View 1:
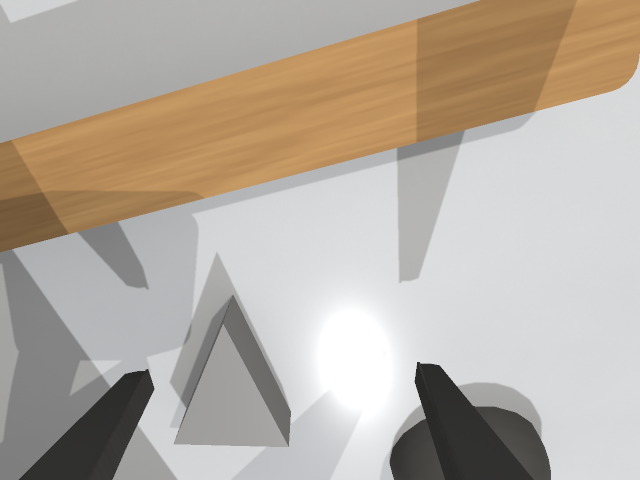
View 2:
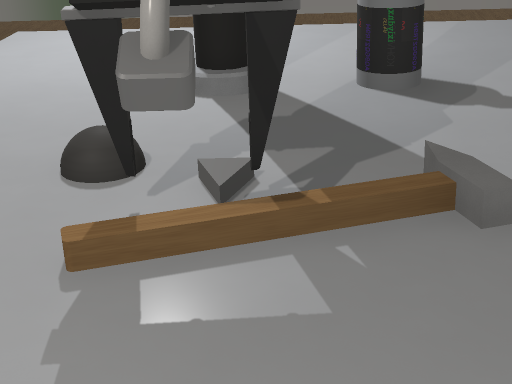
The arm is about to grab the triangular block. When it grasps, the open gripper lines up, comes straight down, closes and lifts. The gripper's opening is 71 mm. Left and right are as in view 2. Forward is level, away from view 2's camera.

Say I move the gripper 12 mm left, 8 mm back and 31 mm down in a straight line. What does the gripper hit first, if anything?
The table
